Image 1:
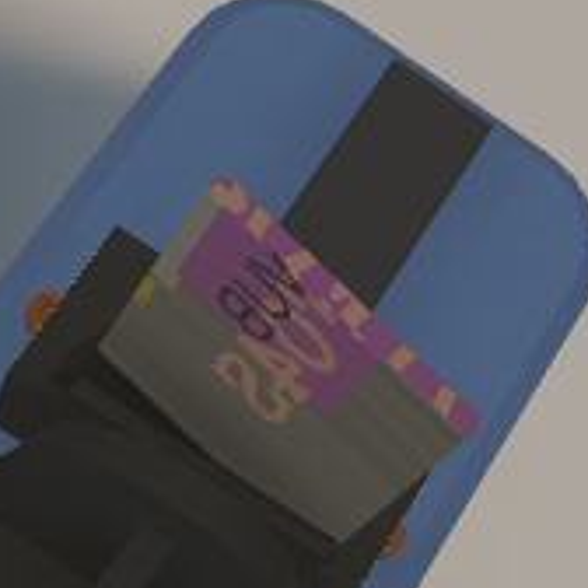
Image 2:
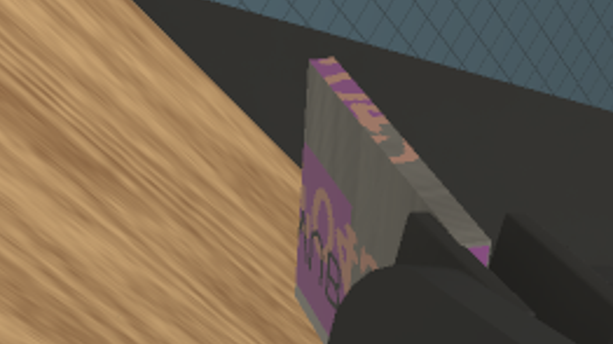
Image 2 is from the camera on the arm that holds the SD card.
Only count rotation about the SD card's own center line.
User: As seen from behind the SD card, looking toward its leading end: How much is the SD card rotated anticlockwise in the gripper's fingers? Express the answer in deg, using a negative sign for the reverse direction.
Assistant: 10
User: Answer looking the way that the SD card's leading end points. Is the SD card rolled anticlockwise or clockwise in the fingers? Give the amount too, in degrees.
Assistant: anticlockwise, 10 deg
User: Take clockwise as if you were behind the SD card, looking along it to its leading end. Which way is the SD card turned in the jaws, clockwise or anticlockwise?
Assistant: anticlockwise
